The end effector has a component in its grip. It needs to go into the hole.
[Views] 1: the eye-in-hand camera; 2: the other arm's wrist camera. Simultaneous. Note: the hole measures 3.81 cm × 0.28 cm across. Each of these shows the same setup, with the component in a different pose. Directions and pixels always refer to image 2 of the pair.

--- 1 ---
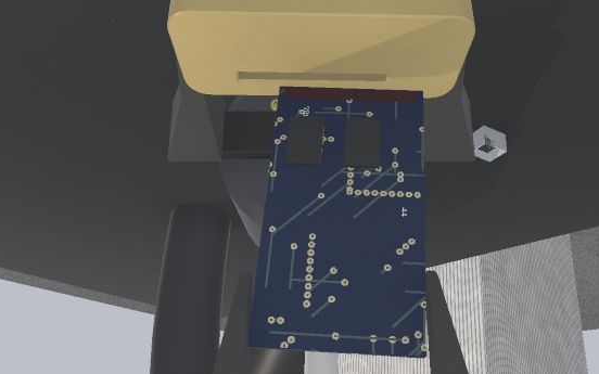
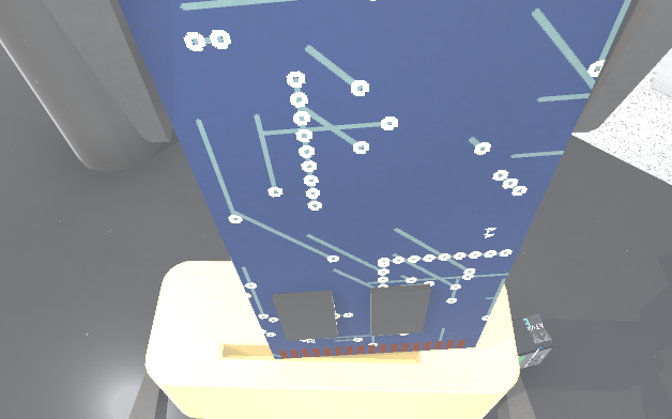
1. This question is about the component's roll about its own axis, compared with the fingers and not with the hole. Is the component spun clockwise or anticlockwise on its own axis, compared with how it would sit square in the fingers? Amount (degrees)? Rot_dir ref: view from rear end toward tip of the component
0 deg
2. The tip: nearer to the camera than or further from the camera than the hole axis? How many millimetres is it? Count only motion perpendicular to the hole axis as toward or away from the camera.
nearer, 0.1 mm
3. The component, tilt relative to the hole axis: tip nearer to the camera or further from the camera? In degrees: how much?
0 deg
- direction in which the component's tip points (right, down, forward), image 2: [0.07, 0.48, 0.88]

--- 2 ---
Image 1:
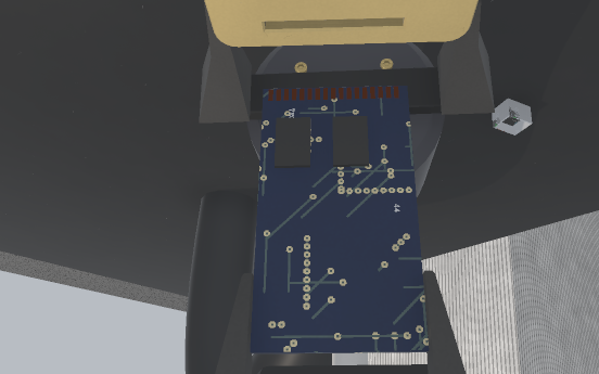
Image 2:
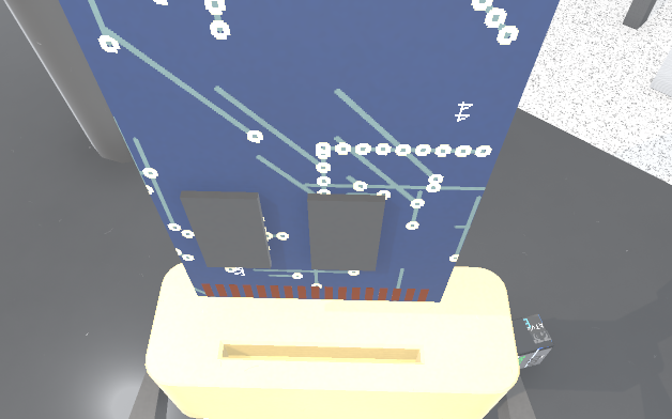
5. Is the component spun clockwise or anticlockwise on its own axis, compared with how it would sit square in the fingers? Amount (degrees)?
0 deg
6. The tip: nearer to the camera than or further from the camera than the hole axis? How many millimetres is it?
0.0 mm
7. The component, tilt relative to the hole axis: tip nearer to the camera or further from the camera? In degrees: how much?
0 deg
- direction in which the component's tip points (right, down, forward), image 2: [0.00, 0.48, 0.88]

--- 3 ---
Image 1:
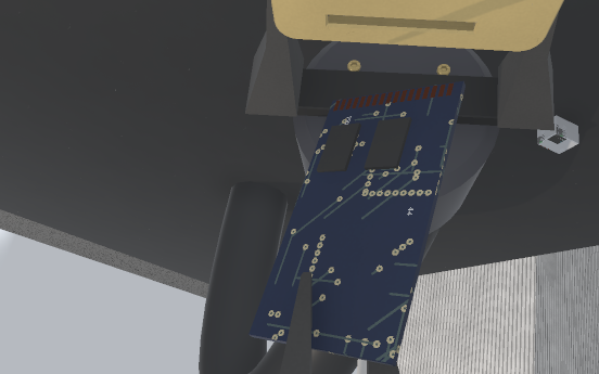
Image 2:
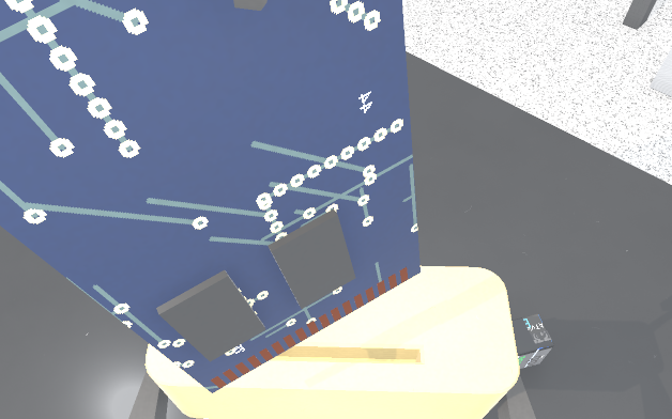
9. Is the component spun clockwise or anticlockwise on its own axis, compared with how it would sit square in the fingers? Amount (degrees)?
anticlockwise, 30 deg
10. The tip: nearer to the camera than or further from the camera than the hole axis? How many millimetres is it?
nearer, 4.2 mm
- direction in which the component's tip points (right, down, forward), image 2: [0.19, 0.46, 0.87]

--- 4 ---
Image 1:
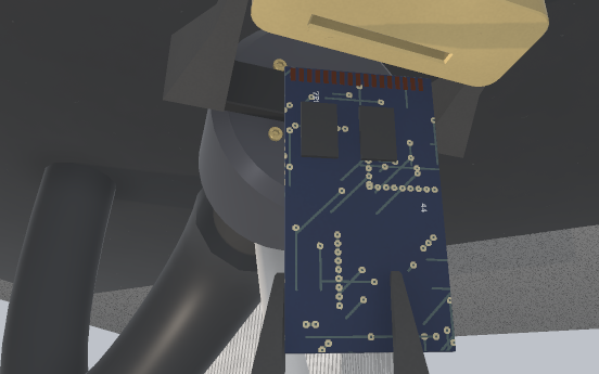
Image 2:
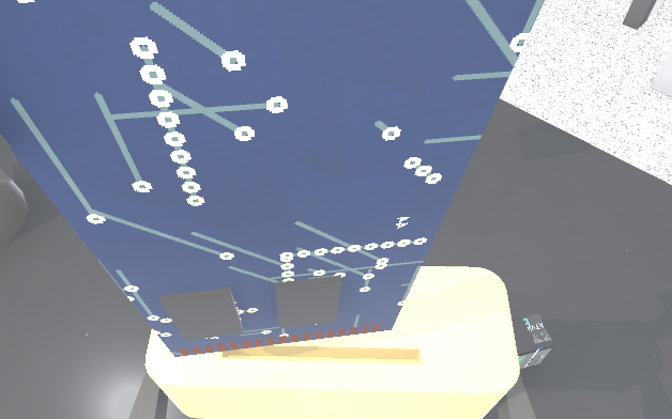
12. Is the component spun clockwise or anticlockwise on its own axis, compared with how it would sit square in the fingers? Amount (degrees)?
clockwise, 11 deg
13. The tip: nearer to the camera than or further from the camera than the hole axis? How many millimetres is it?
nearer, 1.4 mm
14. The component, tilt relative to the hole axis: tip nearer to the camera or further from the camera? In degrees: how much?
further, 6 deg
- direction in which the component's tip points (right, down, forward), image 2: [-0.05, 0.39, 0.92]

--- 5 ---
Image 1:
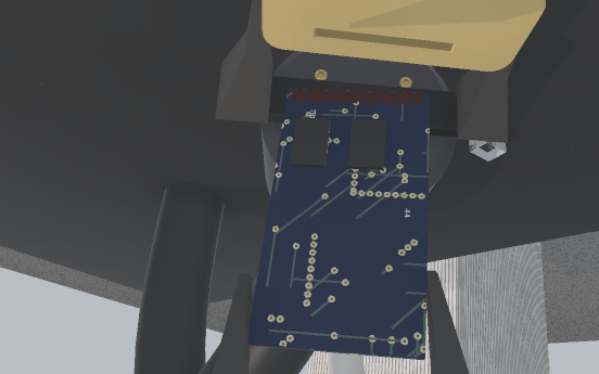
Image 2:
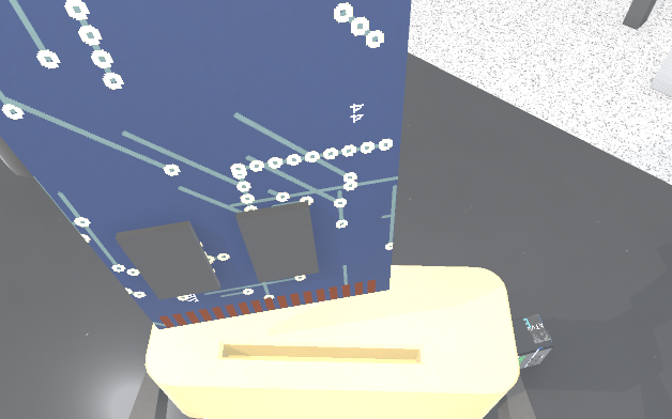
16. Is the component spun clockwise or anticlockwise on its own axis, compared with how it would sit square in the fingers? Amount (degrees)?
anticlockwise, 3 deg
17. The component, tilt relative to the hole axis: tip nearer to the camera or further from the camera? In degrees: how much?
nearer, 1 deg
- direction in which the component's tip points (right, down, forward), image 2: [0.06, 0.48, 0.87]
